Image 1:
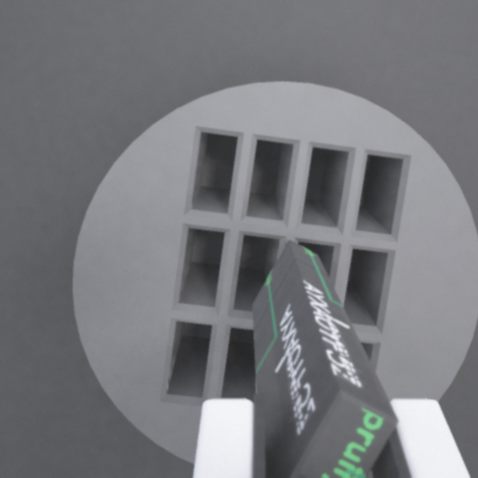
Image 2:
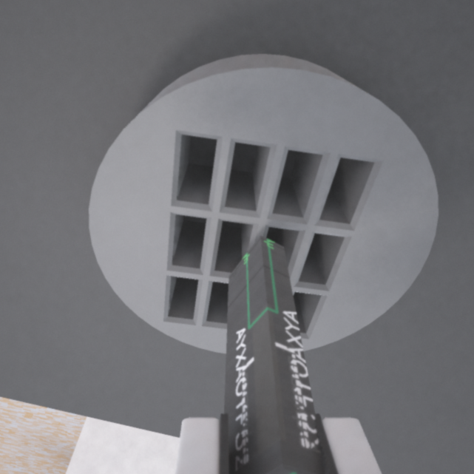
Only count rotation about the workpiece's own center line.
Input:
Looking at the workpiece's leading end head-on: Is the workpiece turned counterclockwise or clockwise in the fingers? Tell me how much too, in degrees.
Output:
Counterclockwise, 29.3 degrees
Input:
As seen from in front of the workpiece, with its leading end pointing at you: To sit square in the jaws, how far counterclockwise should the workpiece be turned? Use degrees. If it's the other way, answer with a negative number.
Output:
-29.3
